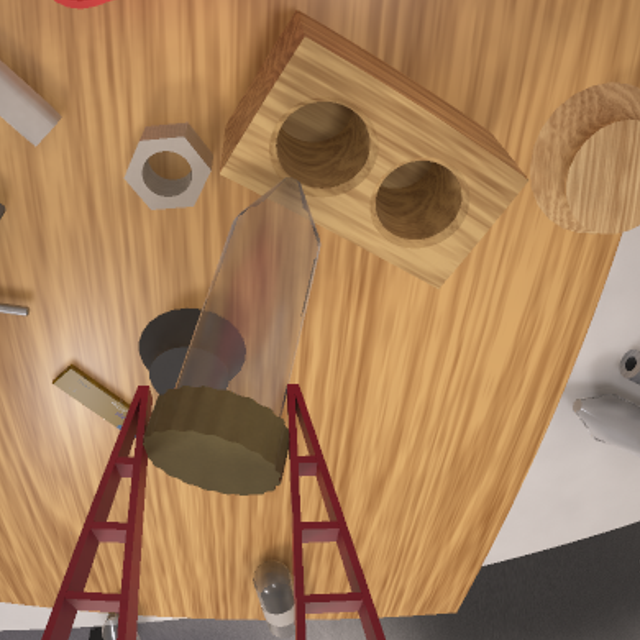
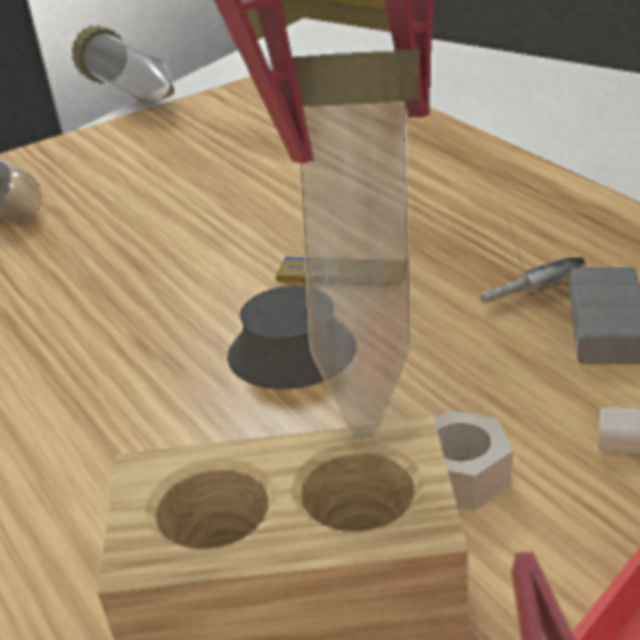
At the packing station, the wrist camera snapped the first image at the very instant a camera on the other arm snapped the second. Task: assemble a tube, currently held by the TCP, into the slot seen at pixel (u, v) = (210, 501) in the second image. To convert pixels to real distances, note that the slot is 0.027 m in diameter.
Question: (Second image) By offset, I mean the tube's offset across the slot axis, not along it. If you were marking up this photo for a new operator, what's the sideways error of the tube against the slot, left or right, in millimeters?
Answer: Right, 38.5 mm
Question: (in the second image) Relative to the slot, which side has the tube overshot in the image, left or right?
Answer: Right
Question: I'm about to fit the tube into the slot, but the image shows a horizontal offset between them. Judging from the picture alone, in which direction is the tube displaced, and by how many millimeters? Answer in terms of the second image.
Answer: Right, 38.5 mm.
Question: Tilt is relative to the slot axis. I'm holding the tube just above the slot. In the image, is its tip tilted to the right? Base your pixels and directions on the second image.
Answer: No
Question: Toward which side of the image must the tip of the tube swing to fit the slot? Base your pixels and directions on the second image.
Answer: Right
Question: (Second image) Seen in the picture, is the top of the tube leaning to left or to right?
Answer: right
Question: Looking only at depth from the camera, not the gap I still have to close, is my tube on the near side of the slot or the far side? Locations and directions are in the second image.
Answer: It's on the far side.
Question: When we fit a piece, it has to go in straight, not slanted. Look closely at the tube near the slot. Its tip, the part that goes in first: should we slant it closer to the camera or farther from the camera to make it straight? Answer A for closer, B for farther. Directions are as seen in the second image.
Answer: B
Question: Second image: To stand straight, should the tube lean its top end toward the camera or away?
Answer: toward
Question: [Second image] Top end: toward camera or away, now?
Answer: away
